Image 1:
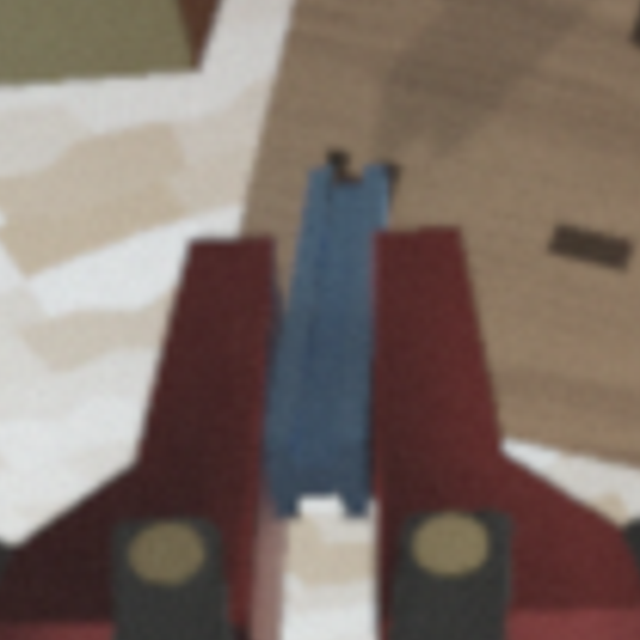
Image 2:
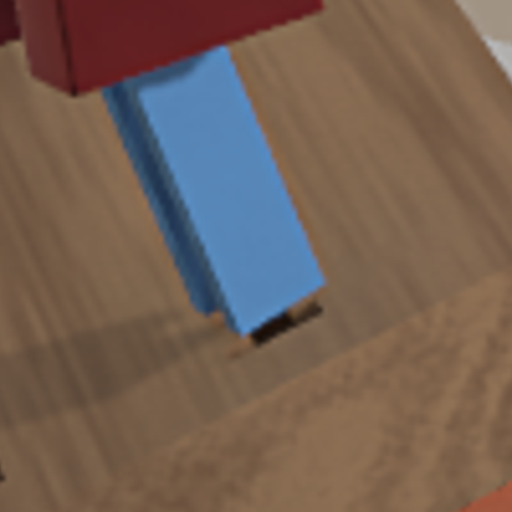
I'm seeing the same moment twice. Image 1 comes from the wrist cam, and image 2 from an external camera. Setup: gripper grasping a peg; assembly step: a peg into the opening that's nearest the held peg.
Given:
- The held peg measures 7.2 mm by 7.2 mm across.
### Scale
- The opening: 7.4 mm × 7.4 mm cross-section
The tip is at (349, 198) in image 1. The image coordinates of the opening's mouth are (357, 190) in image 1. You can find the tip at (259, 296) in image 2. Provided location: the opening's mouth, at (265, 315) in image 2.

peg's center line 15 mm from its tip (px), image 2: (184, 119)
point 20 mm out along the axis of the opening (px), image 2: (148, 87)
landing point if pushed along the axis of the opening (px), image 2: (270, 317)

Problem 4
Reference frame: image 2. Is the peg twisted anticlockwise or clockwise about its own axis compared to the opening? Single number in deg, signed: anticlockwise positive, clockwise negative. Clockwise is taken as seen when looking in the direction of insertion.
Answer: +17

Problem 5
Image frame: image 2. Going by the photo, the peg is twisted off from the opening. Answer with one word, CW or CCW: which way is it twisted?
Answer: CCW
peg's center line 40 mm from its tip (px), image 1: (321, 442)

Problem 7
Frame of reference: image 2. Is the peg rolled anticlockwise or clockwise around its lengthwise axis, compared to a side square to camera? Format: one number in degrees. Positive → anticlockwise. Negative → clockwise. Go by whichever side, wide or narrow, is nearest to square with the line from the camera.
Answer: +19

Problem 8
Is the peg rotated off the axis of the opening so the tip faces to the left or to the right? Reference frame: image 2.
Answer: left
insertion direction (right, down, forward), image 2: [0.36, 0.83, 0.43]

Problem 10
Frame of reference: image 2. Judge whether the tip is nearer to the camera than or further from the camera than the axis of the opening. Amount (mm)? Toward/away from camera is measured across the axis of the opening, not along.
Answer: nearer, 0.6 mm
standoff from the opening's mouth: 1.9 mm
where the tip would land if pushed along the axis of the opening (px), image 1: (350, 191)

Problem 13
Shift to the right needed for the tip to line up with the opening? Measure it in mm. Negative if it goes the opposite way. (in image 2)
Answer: -0.3
